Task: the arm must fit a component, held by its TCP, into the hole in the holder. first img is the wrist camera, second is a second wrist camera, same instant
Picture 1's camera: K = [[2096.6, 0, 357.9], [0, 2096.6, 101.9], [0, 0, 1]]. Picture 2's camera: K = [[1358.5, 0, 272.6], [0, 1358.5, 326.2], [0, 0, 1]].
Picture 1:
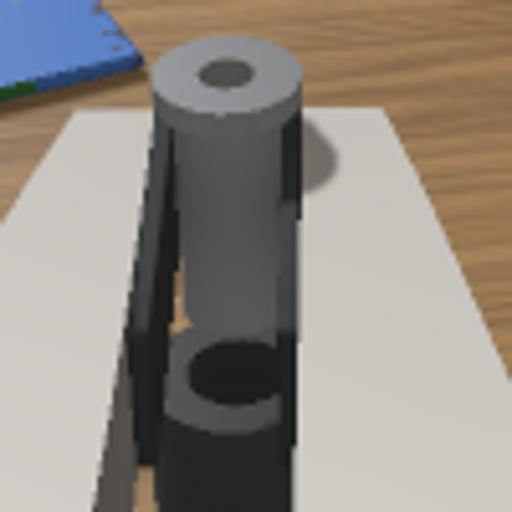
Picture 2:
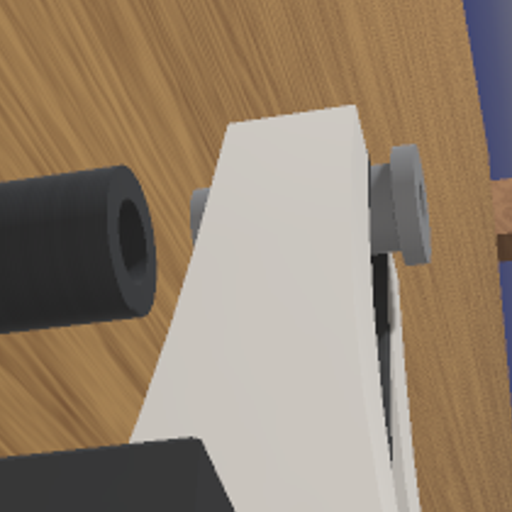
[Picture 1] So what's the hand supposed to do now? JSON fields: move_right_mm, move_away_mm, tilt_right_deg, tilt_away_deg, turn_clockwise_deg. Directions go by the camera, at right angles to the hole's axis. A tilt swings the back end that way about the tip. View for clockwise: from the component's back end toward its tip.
{"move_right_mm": 0.0, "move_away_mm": 0.0, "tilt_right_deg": 0, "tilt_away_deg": 0, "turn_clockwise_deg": 0}
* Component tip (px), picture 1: (235, 303)
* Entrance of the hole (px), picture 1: (238, 371)
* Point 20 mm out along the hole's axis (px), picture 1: (229, 157)
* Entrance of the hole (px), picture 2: (133, 241)
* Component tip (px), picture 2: (202, 232)
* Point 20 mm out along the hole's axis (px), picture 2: (344, 213)
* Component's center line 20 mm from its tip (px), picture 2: (417, 204)
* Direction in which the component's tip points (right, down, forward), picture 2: [-0.97, 0.11, 0.20]
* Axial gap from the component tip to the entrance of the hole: 7 mm
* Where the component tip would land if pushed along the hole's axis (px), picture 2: (133, 241)
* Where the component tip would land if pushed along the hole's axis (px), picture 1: (238, 371)
